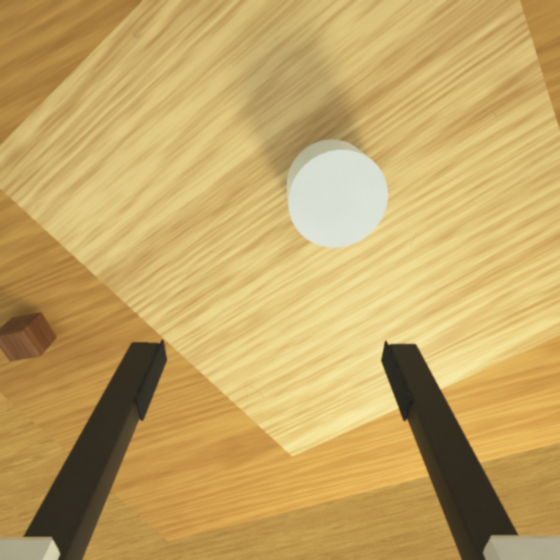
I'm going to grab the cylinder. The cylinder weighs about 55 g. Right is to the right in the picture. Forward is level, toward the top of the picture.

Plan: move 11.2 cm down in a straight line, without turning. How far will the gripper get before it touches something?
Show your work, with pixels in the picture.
Path of the gripper's tip: (274, 350) to (275, 234)
Height above the table: 10.4 cm to -0.8 cm
After 10.5 cm, a finger hits the table at (339, 246).
Answer: About 10.5 cm
